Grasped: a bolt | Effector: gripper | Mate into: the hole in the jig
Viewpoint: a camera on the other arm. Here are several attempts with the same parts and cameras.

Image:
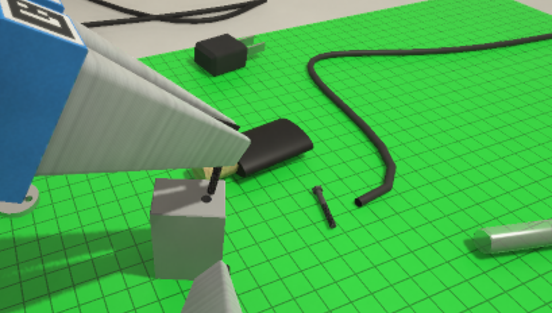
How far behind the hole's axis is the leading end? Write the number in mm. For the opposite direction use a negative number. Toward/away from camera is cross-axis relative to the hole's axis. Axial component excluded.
+3.1
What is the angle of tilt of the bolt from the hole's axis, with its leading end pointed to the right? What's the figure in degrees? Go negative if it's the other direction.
-10
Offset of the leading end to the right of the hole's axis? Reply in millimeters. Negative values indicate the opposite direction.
+1.5
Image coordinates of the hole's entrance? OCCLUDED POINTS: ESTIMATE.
(206, 199)
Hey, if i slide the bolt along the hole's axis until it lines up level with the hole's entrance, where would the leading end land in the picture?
(210, 193)
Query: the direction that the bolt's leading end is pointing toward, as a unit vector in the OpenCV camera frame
[-0.17, 0.75, 0.64]

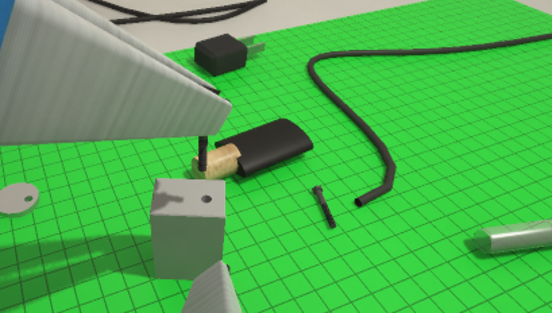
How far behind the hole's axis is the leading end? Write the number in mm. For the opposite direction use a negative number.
-2.1
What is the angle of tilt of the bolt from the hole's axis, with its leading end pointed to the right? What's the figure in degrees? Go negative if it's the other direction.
0
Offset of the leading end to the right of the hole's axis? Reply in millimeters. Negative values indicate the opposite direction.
-1.7
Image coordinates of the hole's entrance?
(206, 199)
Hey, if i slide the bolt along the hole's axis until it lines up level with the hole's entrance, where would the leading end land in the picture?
(201, 203)
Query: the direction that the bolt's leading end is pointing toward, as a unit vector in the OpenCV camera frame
[0.01, 0.73, 0.68]

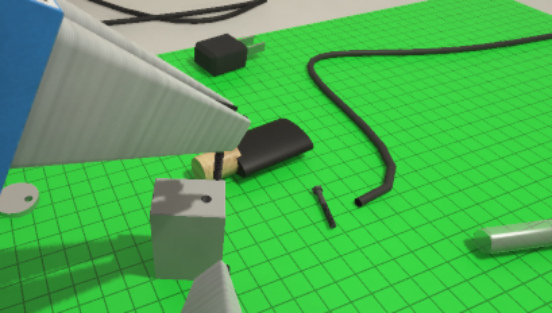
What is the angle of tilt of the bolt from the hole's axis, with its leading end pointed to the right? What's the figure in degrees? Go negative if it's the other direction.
-1
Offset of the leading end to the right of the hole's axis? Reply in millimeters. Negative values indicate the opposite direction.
+3.5
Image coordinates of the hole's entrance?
(206, 199)
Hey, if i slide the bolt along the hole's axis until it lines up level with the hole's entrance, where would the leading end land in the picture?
(216, 199)
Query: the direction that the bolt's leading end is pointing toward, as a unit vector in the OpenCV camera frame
[-0.01, 0.67, 0.74]

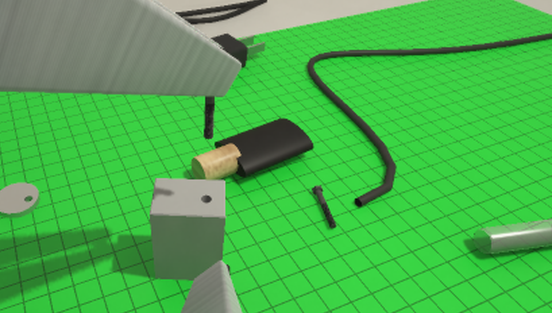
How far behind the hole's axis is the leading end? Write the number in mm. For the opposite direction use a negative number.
0.0
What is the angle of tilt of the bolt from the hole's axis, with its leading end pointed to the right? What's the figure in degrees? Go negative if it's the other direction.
0
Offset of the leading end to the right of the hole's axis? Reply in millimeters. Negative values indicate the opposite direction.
0.0
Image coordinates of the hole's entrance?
(206, 199)
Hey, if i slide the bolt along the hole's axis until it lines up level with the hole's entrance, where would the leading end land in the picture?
(206, 199)
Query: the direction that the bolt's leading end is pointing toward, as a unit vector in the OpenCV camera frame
[0.01, 0.73, 0.68]
